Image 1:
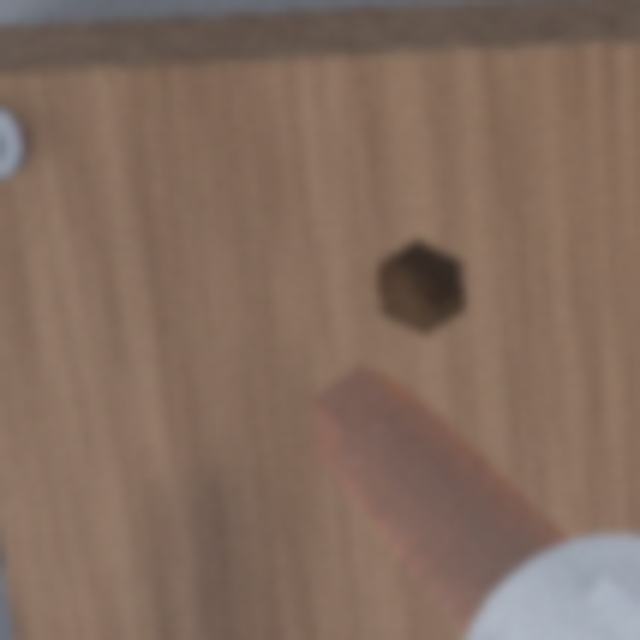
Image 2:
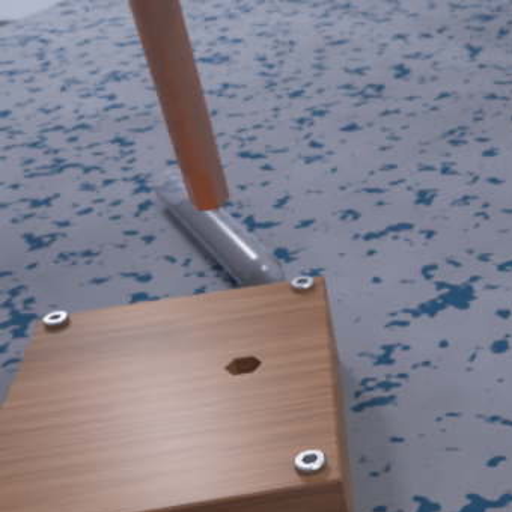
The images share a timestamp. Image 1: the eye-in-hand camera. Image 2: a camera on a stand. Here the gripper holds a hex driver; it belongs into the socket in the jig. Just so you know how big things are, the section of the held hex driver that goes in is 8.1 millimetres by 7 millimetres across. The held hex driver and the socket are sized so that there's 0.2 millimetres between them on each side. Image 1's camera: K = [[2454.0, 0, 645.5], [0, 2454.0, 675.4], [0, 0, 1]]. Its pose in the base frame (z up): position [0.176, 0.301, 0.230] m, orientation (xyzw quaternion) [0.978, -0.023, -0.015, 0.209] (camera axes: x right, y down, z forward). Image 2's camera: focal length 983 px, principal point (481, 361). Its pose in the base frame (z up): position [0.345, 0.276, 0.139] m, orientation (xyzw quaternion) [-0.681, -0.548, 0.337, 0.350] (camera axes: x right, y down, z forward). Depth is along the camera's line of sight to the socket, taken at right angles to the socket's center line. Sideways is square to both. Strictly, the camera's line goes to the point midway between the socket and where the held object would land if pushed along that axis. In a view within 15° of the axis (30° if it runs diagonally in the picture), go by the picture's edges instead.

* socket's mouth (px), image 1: (421, 287)
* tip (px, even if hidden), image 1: (361, 418)
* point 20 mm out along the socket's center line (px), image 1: (394, 356)
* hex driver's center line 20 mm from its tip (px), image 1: (437, 500)
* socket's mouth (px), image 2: (243, 365)
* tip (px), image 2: (210, 200)
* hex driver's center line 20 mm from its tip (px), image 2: (188, 121)
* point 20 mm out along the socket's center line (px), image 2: (224, 286)
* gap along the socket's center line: 39.7 mm
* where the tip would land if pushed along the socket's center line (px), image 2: (249, 364)
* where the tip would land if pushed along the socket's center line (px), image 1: (419, 272)

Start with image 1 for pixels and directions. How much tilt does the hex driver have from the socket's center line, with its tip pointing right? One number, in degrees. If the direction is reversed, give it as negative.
-18

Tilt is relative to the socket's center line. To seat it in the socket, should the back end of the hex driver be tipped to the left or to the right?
left

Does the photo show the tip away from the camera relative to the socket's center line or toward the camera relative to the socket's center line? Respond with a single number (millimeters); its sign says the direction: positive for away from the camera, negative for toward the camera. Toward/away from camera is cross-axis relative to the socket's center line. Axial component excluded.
-1.2

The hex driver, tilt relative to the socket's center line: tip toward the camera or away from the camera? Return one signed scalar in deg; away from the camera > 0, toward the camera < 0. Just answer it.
11

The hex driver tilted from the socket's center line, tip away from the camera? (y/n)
yes
